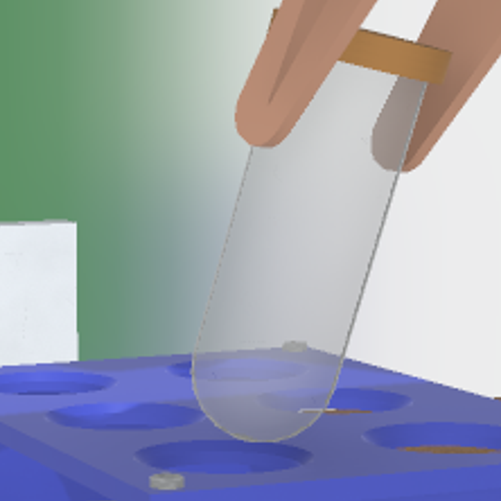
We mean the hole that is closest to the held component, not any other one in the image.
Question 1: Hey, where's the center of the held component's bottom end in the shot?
(244, 437)

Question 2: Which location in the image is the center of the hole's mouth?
(222, 456)

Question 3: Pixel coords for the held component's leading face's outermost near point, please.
(244, 440)

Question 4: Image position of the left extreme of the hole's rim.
(143, 455)

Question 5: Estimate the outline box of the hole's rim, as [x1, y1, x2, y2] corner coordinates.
[143, 441, 303, 471]

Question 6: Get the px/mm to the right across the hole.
5.2

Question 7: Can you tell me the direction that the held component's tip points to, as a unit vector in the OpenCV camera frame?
[-0.23, 0.92, 0.31]

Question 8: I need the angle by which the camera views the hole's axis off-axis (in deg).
79

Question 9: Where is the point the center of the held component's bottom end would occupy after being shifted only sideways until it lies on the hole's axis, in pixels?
(223, 442)

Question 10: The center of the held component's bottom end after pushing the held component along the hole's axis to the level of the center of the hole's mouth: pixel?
(244, 450)

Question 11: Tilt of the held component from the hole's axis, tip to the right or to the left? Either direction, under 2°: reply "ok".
Left

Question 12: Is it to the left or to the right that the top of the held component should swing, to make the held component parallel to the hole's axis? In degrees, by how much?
15° left

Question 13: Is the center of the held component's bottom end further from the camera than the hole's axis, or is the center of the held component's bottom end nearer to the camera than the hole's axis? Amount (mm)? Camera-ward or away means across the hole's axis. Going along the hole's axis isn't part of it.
Can't tell exactly from this view: probably between 2.0 mm nearer and 8.0 mm further. A closer look or another angle would help.

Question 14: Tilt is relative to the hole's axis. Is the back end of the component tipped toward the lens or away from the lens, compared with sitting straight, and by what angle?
Toward the lens, 2°

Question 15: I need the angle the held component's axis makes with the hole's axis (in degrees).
15
